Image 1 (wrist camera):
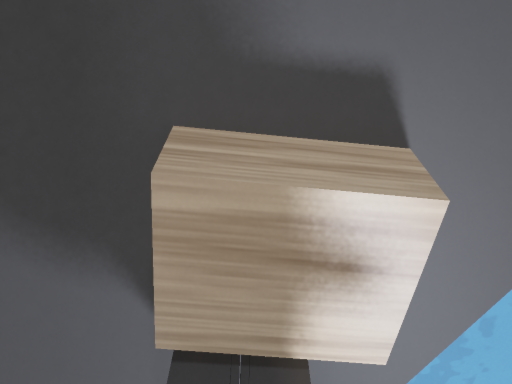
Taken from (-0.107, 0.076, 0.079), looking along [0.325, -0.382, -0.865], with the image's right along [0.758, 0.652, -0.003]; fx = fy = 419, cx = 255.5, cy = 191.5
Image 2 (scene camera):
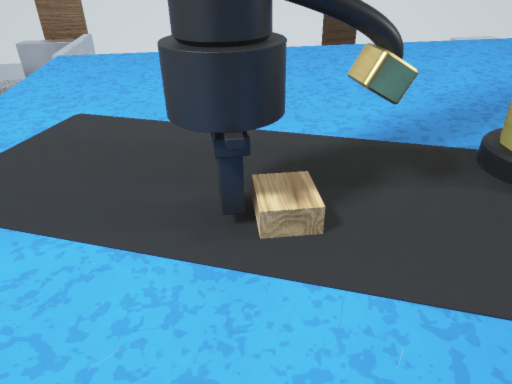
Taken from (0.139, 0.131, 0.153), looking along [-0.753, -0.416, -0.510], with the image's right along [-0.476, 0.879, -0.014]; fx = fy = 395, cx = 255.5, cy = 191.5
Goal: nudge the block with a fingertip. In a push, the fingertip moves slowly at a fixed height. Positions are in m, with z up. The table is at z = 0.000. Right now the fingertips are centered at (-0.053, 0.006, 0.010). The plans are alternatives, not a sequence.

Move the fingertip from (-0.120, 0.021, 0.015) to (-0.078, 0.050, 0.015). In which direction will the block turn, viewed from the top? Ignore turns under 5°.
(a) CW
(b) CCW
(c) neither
a

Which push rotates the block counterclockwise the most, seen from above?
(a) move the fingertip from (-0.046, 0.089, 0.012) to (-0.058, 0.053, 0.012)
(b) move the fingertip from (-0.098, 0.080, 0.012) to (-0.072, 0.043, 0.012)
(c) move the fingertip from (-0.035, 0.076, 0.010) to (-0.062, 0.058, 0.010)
(c)

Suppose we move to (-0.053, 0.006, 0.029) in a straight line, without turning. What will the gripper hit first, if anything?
Nothing

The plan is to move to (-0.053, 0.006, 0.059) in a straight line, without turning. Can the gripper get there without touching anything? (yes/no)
yes

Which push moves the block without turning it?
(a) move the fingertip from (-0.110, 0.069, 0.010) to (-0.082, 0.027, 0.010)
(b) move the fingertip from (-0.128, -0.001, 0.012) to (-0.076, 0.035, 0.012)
(b)

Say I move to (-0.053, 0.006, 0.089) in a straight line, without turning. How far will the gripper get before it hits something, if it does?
All the way
